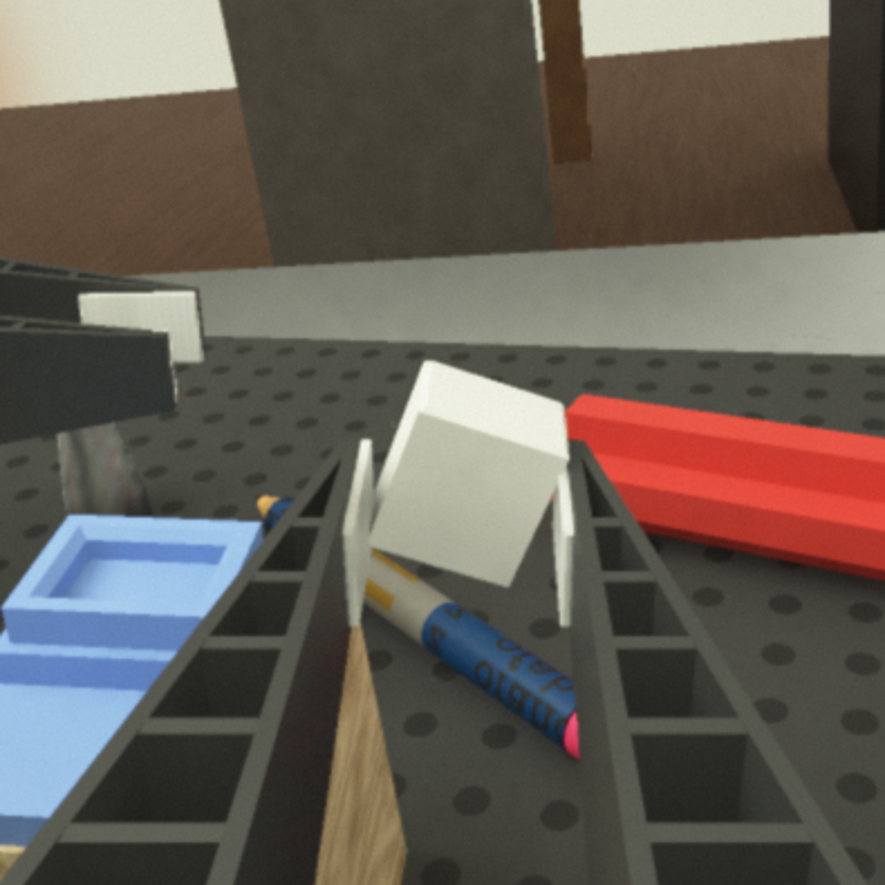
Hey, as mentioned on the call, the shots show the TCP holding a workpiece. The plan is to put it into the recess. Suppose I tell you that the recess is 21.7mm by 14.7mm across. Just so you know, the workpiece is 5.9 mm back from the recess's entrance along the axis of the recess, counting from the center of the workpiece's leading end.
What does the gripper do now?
Tilt the workpiece's rear end 19° left and 7° away from the camera, pivoting on its leading end. Turn it 4° clockwise, as seen from its rear end. Move the workpiece 41.9 mm left and 12.5 mm away from the camera. Then push it straight in.
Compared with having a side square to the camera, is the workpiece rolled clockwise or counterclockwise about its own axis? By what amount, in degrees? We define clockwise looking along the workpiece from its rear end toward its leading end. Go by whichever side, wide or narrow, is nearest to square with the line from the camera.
counterclockwise, 11°
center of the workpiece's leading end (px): [438, 541]
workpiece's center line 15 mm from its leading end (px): [474, 456]
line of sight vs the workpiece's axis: 55°
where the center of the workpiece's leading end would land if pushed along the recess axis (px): [439, 575]
